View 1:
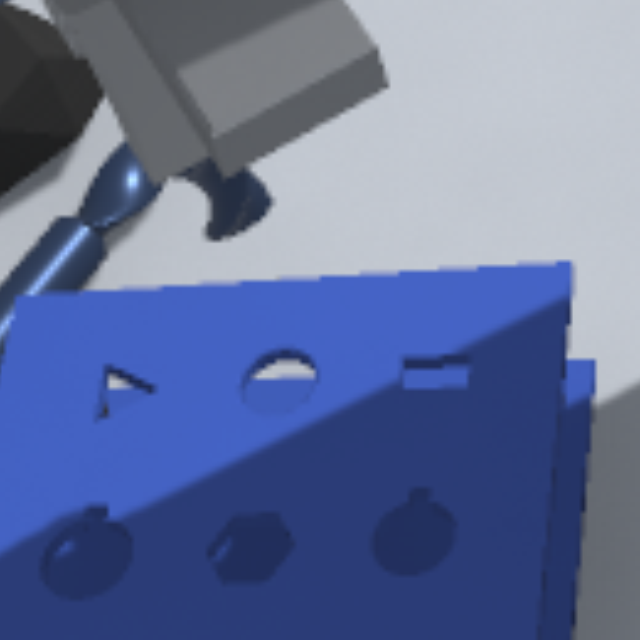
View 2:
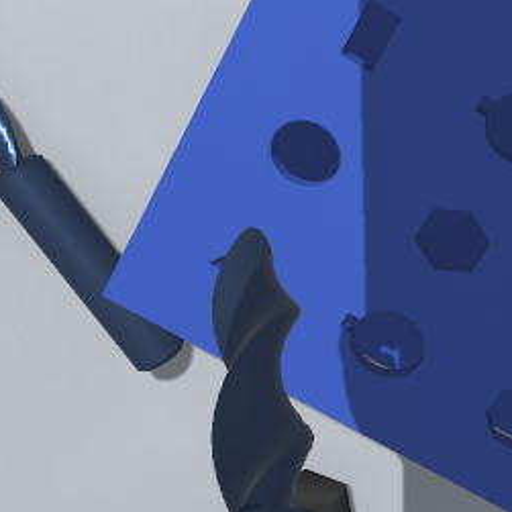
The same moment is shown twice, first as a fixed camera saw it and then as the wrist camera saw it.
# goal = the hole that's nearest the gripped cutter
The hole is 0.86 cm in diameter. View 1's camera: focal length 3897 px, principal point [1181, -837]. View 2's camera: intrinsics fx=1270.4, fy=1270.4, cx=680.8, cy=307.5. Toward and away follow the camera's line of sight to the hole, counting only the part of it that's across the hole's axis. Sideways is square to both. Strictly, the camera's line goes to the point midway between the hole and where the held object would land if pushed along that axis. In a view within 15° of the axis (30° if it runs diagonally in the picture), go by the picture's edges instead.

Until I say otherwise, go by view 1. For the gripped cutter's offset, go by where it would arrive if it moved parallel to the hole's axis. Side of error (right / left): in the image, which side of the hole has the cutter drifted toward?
Right
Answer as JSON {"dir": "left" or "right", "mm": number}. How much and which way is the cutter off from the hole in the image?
{"dir": "right", "mm": 1.3}
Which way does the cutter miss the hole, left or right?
right
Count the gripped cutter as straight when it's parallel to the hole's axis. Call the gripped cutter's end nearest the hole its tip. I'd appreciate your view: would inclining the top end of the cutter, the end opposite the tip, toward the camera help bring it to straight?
No
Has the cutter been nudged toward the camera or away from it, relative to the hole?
Toward it
